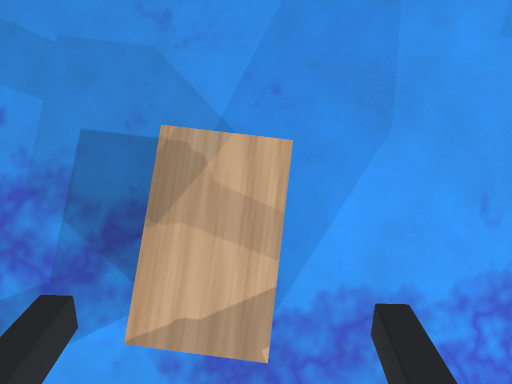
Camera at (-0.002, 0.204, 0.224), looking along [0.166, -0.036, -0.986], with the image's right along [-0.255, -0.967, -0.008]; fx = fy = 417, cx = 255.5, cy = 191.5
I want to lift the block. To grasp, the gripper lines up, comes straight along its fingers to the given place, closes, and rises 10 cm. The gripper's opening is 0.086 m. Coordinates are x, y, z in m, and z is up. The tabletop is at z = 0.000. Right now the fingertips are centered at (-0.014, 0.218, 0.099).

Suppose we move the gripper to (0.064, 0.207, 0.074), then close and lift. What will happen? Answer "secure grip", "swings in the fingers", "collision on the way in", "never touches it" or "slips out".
never touches it

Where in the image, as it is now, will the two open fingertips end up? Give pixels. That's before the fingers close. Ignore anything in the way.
(95, 93) and (320, 97)

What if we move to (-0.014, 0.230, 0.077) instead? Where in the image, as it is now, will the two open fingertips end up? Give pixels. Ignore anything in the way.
(69, 314) and (320, 320)

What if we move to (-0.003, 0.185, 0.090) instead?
(183, 248) and (453, 254)

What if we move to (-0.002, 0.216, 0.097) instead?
(79, 268) and (365, 275)

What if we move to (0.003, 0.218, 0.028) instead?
(135, 256) and (320, 261)

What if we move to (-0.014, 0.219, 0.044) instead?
(131, 297) and (335, 303)

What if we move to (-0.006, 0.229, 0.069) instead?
(78, 286) and (314, 292)
